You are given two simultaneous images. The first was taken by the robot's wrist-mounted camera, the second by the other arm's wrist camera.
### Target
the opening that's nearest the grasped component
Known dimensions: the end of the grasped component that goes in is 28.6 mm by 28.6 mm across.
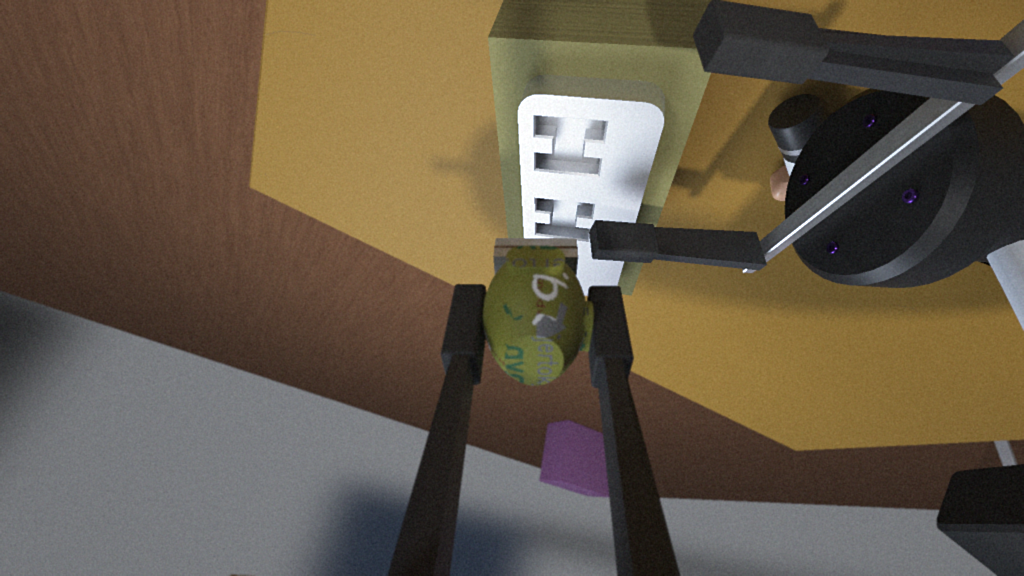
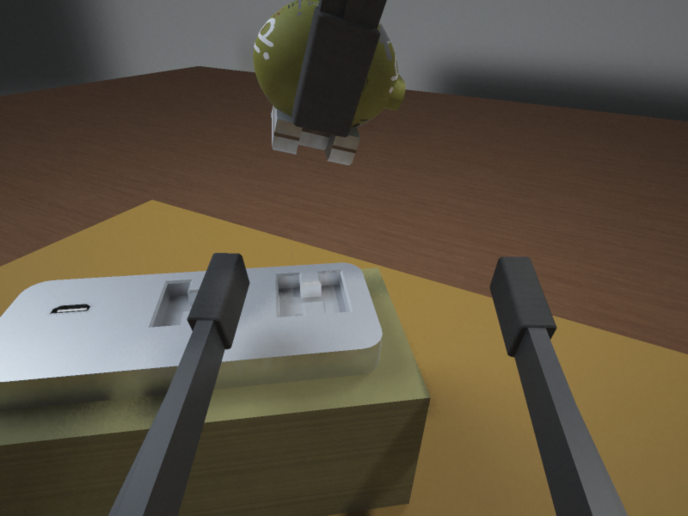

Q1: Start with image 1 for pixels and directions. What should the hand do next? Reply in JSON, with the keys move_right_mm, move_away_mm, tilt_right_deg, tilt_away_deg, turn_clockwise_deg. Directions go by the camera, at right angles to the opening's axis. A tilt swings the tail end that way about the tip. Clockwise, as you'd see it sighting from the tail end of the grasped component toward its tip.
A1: {"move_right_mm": 3.4, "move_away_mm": 0.0, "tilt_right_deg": -7, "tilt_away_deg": 15, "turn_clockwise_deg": 0}
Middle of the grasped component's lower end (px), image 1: [535, 266]
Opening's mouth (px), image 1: [568, 148]
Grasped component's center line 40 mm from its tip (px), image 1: [534, 351]
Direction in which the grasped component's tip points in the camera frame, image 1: [0.05, -0.70, 0.71]
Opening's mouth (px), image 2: [311, 291]
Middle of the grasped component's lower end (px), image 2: [309, 140]
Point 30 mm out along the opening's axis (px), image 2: [310, 233]
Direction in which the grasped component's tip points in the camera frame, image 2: [-0.29, 0.74, 0.60]
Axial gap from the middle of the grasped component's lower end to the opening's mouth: 67.7 mm
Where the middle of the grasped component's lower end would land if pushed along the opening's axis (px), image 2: [312, 287]
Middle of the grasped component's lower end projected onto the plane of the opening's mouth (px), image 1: [560, 146]
